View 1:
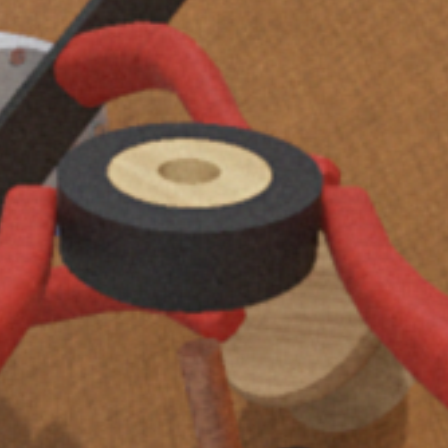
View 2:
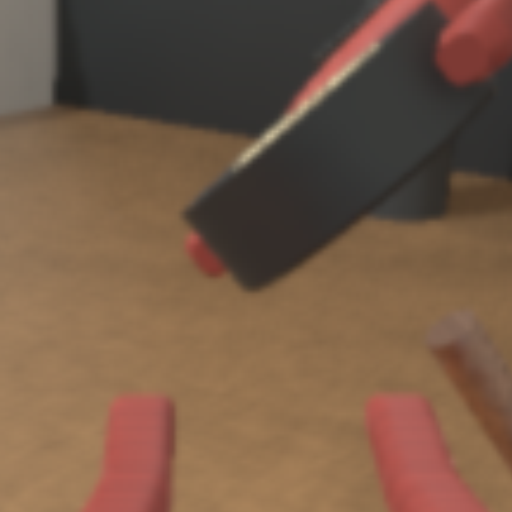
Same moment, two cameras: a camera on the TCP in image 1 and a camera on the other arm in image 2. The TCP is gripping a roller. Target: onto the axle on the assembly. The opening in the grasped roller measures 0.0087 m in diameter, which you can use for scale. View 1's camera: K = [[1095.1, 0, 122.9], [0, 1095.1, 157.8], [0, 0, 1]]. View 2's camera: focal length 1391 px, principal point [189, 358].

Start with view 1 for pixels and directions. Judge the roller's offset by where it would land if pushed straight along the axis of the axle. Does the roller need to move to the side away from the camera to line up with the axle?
Yes
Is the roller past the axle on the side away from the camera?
No
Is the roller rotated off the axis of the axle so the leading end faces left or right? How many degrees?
left, 12°
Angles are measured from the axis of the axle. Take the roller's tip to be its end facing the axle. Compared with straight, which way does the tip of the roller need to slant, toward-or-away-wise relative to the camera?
Toward the camera
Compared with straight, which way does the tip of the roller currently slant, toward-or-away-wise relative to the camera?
Away from the camera
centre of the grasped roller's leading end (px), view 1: [187, 248]
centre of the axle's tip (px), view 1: [198, 347]
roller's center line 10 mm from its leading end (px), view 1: [188, 183]
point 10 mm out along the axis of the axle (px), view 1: [185, 286]
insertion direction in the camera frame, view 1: [0.21, 0.94, 0.25]
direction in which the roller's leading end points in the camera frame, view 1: [0.00, 0.92, 0.40]
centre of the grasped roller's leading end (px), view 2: [370, 190]
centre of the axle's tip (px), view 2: [449, 328]
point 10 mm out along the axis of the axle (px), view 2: [404, 260]
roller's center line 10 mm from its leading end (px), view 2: [313, 121]
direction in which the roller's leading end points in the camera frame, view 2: [0.65, 0.75, 0.11]
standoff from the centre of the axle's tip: 17 mm
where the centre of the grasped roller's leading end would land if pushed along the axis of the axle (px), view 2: [447, 308]
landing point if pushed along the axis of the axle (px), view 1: [211, 359]
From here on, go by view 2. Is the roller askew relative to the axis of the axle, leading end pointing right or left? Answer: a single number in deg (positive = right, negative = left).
6
